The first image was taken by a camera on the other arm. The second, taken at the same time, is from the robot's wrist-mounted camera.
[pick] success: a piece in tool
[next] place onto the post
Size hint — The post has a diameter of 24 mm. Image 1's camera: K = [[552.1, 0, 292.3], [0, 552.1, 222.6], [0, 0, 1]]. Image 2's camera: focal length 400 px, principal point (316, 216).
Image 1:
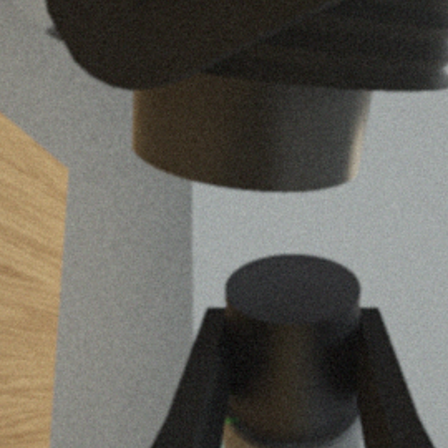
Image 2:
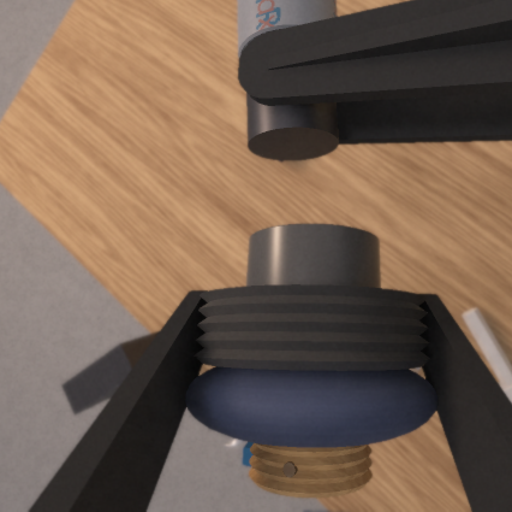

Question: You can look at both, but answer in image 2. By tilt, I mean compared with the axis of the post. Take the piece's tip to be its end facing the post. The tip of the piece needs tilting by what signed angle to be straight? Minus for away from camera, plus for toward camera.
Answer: +7°
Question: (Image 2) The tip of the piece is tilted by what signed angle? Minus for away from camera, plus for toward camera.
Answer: -7°
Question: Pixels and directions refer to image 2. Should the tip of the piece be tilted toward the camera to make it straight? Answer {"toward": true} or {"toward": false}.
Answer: {"toward": true}
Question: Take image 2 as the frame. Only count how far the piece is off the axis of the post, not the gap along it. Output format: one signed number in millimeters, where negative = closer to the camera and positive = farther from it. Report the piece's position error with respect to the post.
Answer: 5.9
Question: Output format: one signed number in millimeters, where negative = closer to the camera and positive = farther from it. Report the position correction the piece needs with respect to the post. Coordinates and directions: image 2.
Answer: -5.9
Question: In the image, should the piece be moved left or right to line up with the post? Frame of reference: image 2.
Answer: Left
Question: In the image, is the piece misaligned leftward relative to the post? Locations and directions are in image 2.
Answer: No
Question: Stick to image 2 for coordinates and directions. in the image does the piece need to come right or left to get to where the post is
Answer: left
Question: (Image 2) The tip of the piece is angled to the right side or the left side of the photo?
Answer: It is angled to the right side.
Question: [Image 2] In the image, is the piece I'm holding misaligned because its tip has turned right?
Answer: Yes
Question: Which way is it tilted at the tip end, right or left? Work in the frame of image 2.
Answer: right
